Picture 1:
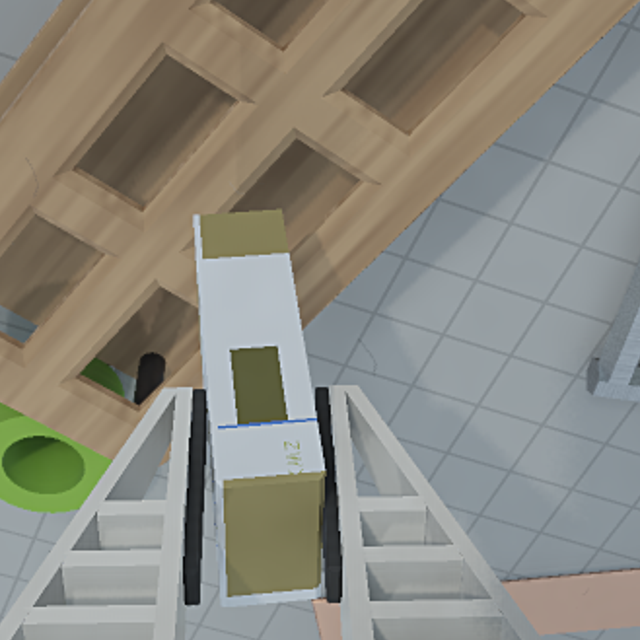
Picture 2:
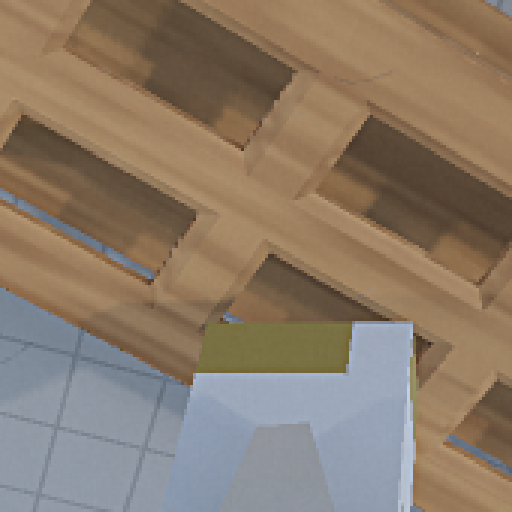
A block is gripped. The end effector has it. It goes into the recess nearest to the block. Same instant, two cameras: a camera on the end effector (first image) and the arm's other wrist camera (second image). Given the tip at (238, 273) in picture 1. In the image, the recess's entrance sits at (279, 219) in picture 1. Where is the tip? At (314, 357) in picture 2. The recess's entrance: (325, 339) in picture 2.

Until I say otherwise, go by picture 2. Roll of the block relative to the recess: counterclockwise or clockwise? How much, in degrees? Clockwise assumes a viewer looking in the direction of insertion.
counterclockwise, 37.4°
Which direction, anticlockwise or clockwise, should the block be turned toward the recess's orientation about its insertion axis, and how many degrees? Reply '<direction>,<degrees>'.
clockwise,37.4
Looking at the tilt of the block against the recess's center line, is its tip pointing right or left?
right
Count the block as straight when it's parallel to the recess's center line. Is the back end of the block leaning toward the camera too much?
No
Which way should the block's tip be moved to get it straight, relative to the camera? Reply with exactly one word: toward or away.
away
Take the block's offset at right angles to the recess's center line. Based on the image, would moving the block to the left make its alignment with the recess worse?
Yes
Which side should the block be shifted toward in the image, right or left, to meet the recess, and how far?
Right, 1 mm
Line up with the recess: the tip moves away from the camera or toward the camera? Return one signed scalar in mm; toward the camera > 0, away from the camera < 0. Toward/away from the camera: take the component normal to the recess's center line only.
-6
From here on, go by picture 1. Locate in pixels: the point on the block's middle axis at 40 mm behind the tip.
(267, 510)
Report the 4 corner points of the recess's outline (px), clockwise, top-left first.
(296, 143), (364, 187), (263, 290), (196, 251)
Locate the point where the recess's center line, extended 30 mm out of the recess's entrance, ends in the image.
(276, 357)
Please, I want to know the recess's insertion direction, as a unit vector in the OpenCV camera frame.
[0.02, -0.52, 0.85]
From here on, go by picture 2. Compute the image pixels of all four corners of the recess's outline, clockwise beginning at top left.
(269, 258), (433, 350), (378, 416), (217, 329)
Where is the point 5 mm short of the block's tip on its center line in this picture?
(309, 385)
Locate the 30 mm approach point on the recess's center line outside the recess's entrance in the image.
(320, 493)
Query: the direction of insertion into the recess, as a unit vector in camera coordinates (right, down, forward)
[0.03, -0.46, 0.89]
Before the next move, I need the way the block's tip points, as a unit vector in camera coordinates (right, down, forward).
[0.11, -0.57, 0.81]
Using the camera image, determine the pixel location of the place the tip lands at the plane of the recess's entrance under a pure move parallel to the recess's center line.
(316, 303)
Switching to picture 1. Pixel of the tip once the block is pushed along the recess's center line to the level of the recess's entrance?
(241, 223)
